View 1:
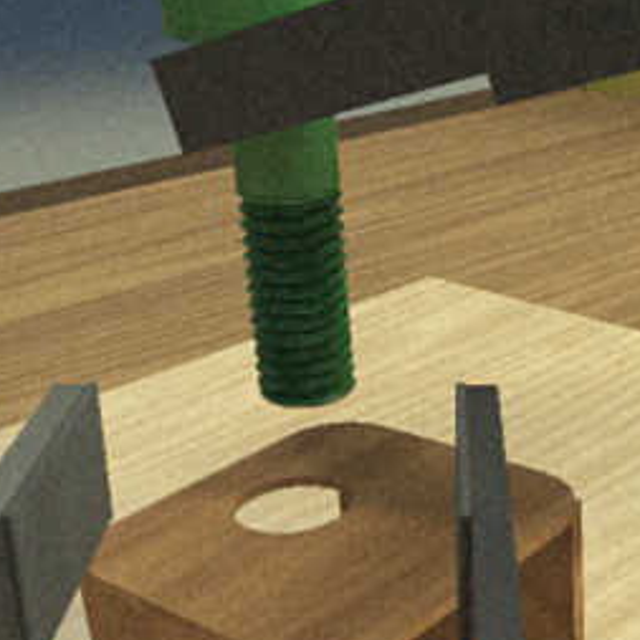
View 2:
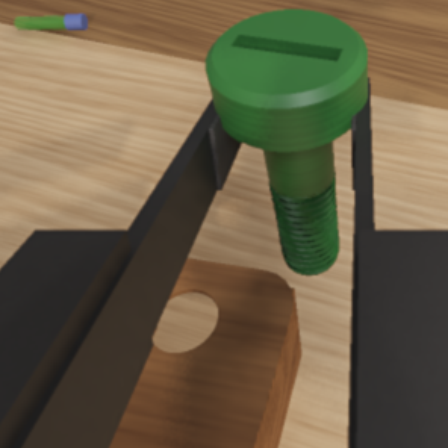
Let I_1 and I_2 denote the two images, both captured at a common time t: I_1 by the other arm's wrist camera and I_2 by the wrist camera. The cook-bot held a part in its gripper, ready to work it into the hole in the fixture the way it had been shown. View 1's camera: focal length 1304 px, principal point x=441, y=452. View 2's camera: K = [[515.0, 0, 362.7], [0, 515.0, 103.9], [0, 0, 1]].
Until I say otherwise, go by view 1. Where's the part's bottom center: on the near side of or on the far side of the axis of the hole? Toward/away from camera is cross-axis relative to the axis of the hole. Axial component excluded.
Far side
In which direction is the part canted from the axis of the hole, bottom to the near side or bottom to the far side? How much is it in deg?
3° to the far side
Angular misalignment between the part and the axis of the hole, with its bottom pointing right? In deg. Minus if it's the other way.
-1
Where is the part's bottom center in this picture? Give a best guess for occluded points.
x=307, y=389
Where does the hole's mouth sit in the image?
x=293, y=503
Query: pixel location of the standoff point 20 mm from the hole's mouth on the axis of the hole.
x=279, y=394
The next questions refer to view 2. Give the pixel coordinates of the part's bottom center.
x=311, y=251
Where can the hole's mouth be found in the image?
x=183, y=319
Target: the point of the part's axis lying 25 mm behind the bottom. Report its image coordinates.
x=305, y=206
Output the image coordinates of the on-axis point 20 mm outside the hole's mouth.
x=170, y=283
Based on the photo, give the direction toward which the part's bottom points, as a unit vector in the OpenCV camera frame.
[0.00, 0.75, 0.67]
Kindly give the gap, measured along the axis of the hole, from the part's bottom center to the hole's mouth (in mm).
2.6
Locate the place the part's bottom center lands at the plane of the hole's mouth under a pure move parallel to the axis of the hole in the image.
x=311, y=255
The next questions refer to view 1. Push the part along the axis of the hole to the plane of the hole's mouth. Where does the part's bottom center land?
x=308, y=401
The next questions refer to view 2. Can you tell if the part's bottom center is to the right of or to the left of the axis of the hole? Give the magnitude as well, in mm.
43.5 mm right
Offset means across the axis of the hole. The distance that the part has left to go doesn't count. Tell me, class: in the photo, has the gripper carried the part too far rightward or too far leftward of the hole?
It has carried it too far rightward.
